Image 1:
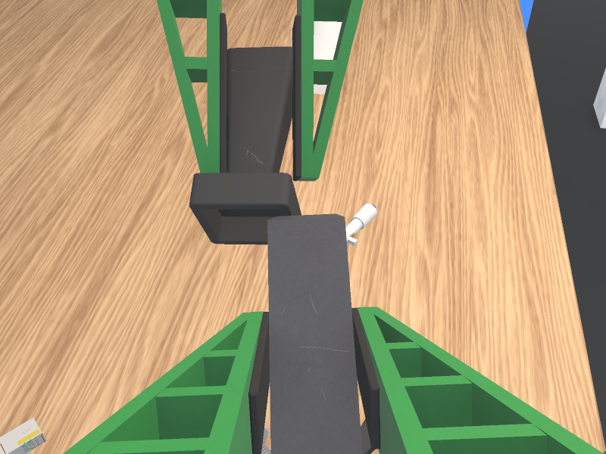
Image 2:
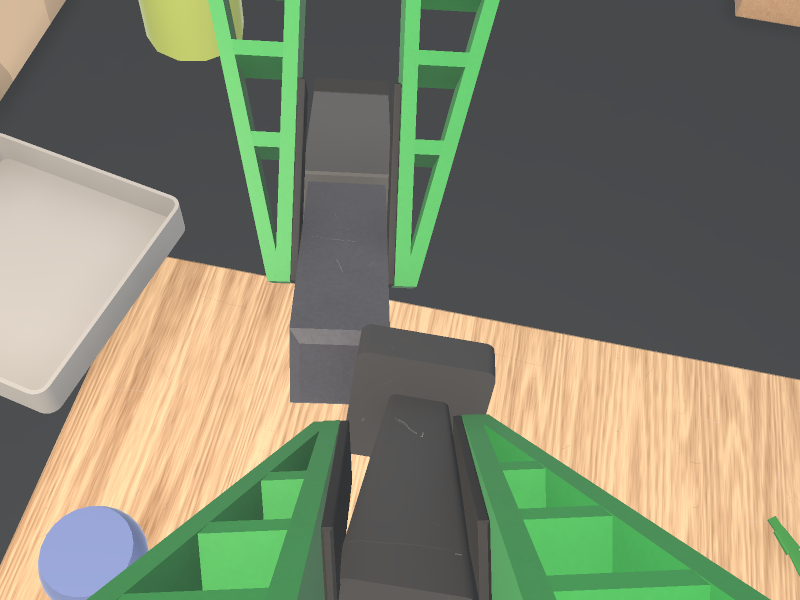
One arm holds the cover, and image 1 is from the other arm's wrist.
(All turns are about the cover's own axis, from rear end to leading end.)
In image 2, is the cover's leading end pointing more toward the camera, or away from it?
away

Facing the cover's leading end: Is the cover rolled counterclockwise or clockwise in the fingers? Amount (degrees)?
11° counterclockwise

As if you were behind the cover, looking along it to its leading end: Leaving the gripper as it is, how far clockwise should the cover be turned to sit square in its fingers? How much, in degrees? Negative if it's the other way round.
-11

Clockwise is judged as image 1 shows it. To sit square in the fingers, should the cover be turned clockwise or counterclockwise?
clockwise
